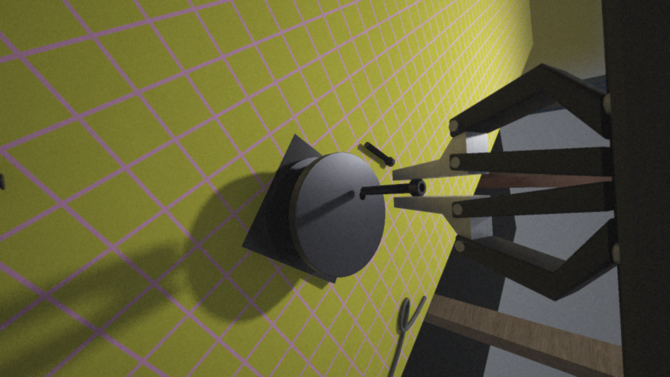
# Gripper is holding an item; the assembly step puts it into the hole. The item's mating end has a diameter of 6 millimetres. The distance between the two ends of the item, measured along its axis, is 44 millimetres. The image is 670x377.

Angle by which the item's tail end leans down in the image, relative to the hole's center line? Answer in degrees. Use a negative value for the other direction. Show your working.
Tip at (363, 190)
30 mm back along its center line: (400, 188)
If it were straight, that would be at (402, 189)
The difference has a component of 0.4 px up in the image
At about 1.73 px/mm, that's 0.4 / 1.73 = 0.2 mm
Its tail end leans asin(0.2 / 30) = 0° that way
Answer: 0
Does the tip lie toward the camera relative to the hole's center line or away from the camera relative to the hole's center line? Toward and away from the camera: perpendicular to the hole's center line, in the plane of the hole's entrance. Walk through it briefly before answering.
Tip at (363, 190), hole at (362, 195)
Gap along the axis ≈ 4.4 mm
Pushed straight in, it lands at (358, 191)
Its miss has a component of 3.9 px toward the camera
Scale that way ≈ 1.0 px/mm
Offset = 3.9 / 1.0 = 3.9 mm
Answer: Toward
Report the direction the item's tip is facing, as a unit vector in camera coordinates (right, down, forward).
[-0.64, 0.05, 0.77]
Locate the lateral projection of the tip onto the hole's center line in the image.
(367, 195)
